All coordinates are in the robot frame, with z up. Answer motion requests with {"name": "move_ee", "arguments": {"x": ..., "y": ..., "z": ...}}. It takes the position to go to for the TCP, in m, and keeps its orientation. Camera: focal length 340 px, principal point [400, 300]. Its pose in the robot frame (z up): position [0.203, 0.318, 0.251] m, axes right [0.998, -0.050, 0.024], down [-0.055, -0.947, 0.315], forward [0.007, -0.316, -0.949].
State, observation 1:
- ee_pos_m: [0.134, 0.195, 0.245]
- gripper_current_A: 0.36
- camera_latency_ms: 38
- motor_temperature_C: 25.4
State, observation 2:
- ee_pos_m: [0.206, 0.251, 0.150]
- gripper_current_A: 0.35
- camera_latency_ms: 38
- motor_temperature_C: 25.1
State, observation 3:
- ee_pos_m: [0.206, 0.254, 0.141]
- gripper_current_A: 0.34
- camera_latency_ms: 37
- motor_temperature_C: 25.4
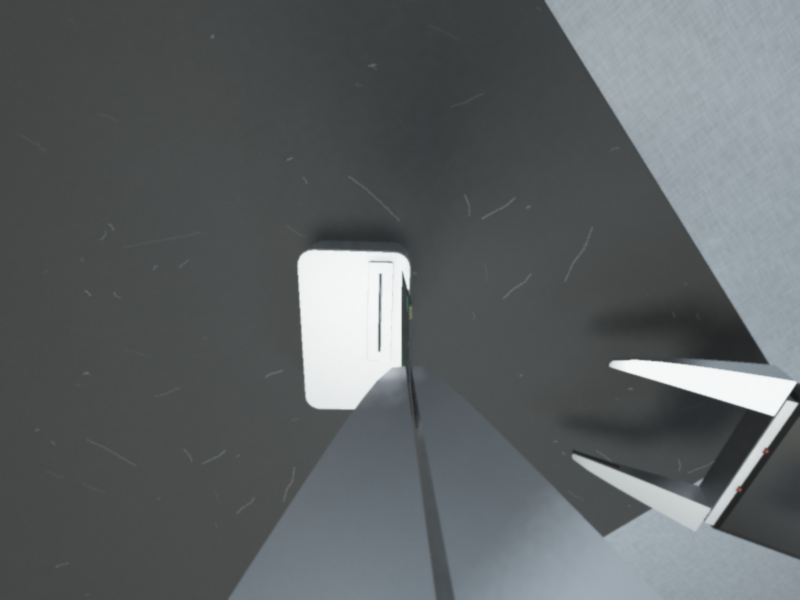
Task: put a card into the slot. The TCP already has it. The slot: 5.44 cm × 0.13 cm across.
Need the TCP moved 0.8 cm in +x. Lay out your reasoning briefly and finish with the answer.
Now at [0.206, 0.254, 0.141]
Move by [0.008, 0.000, 0.000]
x: 0.206 + 0.008 = 0.214
y: 0.254 + 0.000 = 0.254
z: 0.141 + 0.000 = 0.141
=> {"name": "move_ee", "arguments": {"x": 0.214, "y": 0.254, "z": 0.141}}
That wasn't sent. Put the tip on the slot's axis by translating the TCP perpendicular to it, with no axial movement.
{"name": "move_ee", "arguments": {"x": 0.192, "y": 0.247, "z": 0.141}}
